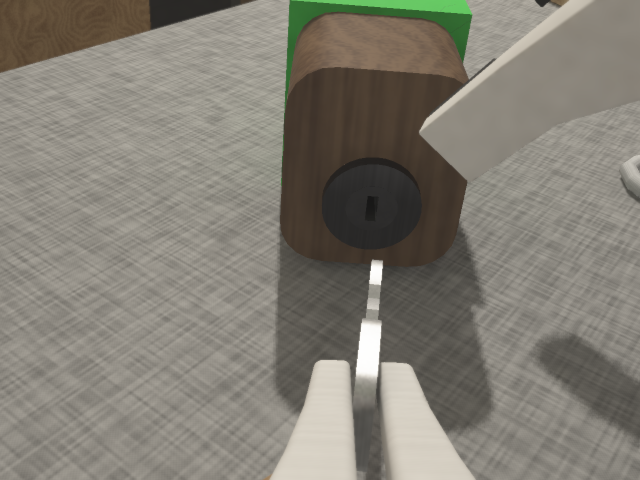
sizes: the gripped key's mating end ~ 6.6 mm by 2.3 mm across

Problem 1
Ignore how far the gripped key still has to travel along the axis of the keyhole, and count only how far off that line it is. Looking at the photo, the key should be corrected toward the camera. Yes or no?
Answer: No
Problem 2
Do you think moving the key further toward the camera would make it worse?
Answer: Yes
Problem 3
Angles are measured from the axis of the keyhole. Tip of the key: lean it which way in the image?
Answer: Left
